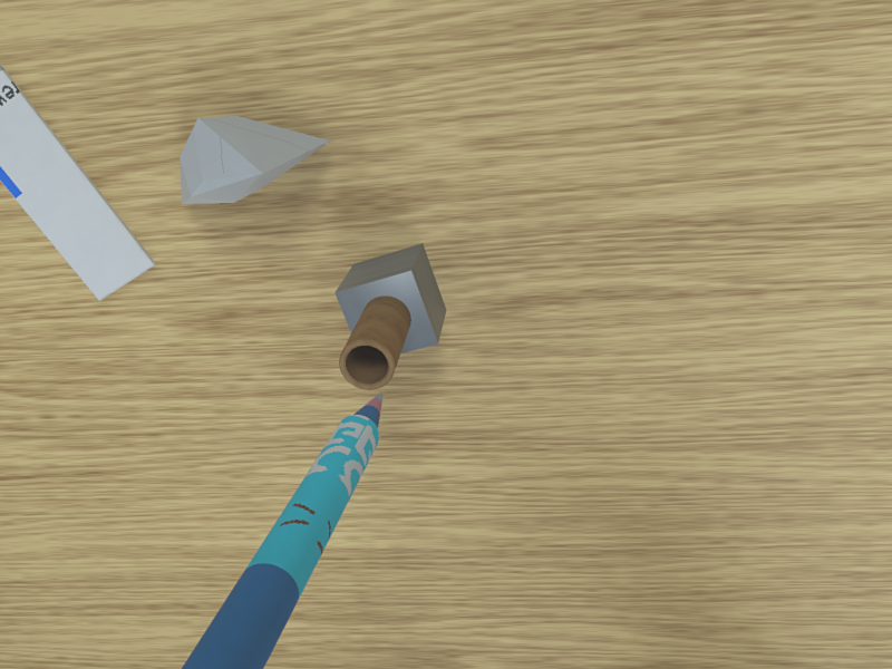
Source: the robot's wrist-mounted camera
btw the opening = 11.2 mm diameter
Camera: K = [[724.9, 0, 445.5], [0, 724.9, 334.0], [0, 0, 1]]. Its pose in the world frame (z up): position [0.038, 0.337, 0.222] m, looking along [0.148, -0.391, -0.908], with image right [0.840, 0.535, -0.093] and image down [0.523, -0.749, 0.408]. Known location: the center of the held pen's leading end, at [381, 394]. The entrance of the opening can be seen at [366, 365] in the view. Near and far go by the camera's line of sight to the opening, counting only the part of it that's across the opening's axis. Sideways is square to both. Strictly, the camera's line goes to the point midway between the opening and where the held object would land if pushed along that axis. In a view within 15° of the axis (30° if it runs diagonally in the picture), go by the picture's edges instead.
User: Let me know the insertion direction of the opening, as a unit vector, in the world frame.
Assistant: [0.00, 0.00, -1.00]
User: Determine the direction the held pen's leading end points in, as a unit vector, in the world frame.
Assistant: [0.09, -0.02, -1.00]
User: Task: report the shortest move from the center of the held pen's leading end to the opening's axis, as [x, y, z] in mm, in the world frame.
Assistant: [-6.1, -0.3, 0.0]
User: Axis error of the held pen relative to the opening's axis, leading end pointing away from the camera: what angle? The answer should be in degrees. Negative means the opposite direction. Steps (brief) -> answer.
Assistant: Leading end at [381, 394]
50 mm back along its center line: [314, 510]
If it were straight, that would be at [333, 526]
The difference has a component of 7.1 px toward the camera
At about 4.3 px/mm, that's 7.1 / 4.3 = 1.7 mm
Its back end leans asin(1.7 / 50) = 2° that way, so its leading end points away from the camera
=> 2
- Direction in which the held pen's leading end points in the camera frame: [0.16, -0.35, 0.92]
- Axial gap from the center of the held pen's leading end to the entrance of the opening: 9.3 mm
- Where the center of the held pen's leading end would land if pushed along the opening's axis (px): [387, 377]
